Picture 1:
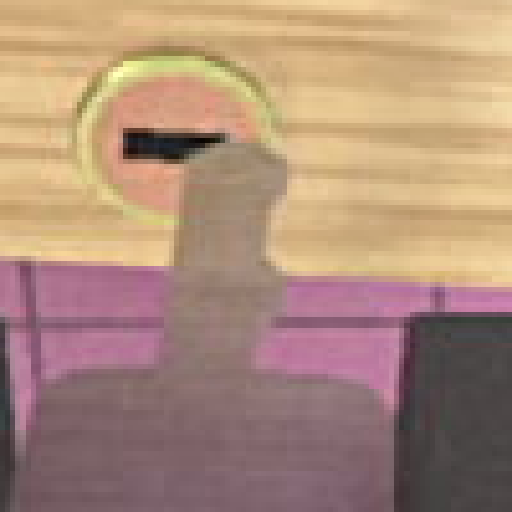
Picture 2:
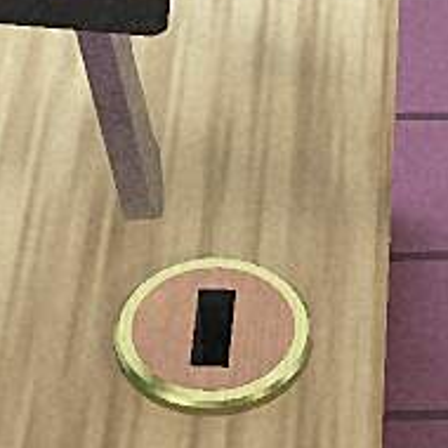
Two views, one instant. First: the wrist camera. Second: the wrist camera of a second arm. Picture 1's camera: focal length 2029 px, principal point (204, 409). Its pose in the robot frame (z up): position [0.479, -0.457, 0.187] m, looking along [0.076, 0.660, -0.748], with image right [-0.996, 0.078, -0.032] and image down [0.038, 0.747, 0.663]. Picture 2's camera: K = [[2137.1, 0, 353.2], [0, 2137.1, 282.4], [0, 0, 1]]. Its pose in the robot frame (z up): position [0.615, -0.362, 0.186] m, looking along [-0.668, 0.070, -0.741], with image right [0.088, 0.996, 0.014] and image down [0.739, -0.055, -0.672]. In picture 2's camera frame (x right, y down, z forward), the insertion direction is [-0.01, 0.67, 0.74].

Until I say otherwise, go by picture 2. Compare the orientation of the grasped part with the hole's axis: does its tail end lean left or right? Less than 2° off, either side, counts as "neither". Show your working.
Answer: Tip at (148, 207)
10 mm back along its center line: (128, 125)
If it were straight, that would be at (141, 121)
The difference has a component of 13.5 px left
At about 12.35 px/mm, that's 13.5 / 12.35 = 1.1 mm
Its tail end leans asin(1.1 / 10) = 6° that way, so its tip points right
Answer: left
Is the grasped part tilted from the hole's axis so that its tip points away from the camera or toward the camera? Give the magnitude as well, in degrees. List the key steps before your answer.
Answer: Tip at (148, 207)
10 mm back along its center line: (128, 125)
If it were straight, that would be at (141, 121)
The difference has a component of 2.0 px toward the camera
At about 8.47 px/mm, that's 2.0 / 8.47 = 0.2 mm
Its tail end leans asin(0.2 / 10) = 1° that way, so its tip points away from the camera
Answer: away, 1°
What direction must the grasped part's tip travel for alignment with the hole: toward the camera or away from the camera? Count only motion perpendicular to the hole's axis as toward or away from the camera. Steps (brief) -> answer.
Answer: Picture 2: tip at (148, 207), hole at (213, 327)
Picture 1: tip at (241, 155), hole at (174, 146)
Let g be the gap along the axis, d the offset away from picture 2's camera, and s the offset to the right in picture 2
s ≈ -4.8 mm
In picture 2 it looks 10.5 mm out along the axis: 0.66 g + 0.75 d + 0.01 s = 10.5
In picture 1 it looks 5.3 mm across the axis (right is positive): 0.99 d + 0.17 s = 5.3
Solving: g = 9.0 mm, d = 6.2 mm
Answer: toward
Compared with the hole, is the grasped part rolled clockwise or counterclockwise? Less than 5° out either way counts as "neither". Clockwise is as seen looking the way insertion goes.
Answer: neither
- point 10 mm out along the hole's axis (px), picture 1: (168, 217)
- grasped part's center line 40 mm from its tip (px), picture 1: (208, 461)
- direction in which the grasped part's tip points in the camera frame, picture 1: [0.07, -0.58, 0.81]
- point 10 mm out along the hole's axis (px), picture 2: (209, 248)
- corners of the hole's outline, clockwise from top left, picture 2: (198, 288), (236, 290), (228, 367), (189, 366)
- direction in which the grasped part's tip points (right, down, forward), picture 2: [0.09, 0.64, 0.76]
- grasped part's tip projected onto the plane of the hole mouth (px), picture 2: (154, 278)
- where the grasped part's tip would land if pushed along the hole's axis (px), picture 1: (243, 92)
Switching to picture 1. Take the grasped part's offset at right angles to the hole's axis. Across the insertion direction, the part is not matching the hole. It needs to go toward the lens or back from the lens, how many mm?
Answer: Back from the lens, 5.6 mm.
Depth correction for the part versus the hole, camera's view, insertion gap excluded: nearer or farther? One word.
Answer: farther
